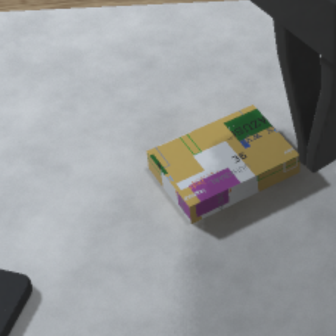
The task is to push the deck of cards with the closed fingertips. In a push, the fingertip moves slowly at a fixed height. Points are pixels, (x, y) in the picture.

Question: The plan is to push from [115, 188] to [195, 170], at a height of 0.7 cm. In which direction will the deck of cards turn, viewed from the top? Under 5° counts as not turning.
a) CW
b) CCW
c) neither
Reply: c
